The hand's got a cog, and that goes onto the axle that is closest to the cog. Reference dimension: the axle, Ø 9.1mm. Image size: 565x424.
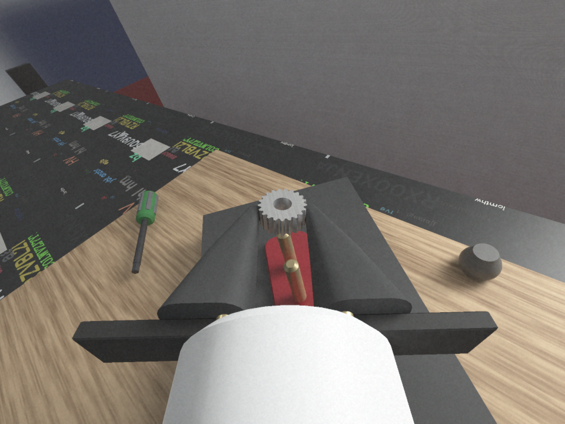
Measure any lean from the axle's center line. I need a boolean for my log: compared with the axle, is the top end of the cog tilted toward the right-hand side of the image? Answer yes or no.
yes
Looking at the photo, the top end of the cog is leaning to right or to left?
right
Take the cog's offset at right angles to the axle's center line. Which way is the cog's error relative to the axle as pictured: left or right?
Right
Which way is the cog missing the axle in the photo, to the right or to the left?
It's missing it to the right.
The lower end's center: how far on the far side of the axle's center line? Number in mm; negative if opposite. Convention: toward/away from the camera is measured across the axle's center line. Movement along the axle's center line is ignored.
5.5
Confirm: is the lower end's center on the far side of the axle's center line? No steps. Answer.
yes
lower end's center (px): [282, 218]
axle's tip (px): [290, 263]
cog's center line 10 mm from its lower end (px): [282, 204]
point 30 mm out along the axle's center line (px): [280, 231]
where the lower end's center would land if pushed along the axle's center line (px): [292, 255]
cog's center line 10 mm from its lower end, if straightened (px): [279, 205]
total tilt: 10 degrees
